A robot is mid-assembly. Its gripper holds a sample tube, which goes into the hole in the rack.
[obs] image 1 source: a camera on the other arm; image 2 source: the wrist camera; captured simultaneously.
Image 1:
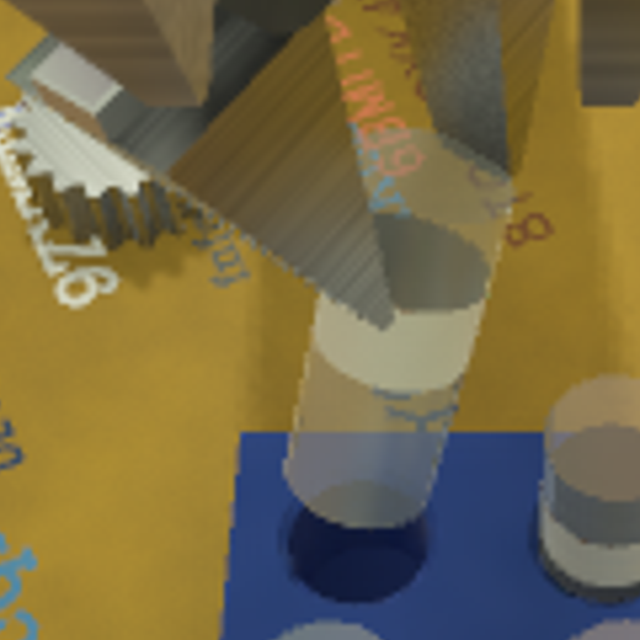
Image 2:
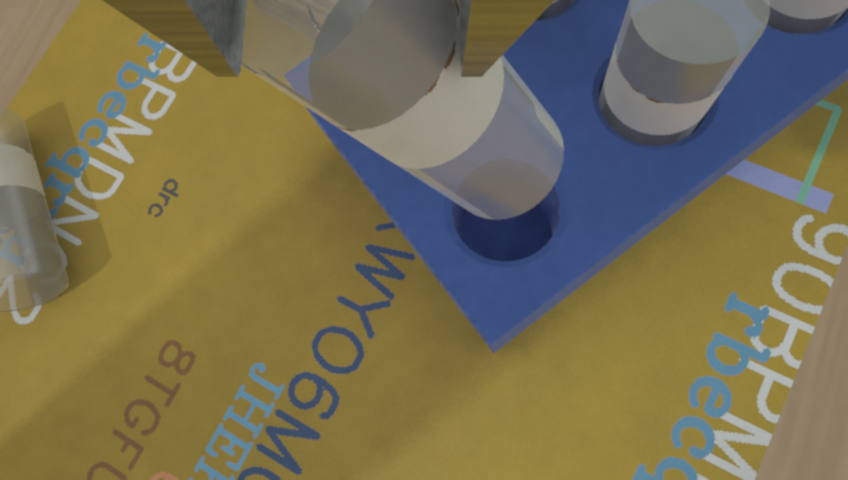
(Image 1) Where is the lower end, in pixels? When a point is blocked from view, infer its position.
(357,481)
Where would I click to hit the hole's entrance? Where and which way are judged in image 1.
(358,536)
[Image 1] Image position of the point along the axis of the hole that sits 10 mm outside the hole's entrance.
(353,511)
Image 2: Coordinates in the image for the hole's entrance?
(505,206)
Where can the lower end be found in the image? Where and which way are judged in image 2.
(505,162)
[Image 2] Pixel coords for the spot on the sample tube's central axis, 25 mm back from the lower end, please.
(454,115)
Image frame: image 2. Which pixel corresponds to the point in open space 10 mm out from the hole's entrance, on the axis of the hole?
(505,194)
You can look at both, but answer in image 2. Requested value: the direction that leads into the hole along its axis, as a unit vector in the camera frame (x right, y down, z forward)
[0.14, 0.25, 0.96]
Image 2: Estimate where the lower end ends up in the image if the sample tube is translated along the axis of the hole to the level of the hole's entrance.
(505,197)
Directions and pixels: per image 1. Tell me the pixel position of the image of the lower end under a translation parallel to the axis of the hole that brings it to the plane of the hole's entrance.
(368,543)
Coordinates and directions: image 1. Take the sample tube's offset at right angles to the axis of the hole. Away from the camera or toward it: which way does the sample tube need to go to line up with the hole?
away
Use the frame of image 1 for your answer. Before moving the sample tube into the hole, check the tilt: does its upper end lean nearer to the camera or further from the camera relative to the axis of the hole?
further
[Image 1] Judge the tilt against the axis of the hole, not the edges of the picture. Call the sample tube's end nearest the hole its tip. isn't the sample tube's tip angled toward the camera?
yes
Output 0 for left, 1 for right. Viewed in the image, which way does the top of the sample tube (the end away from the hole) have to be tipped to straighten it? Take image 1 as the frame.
0
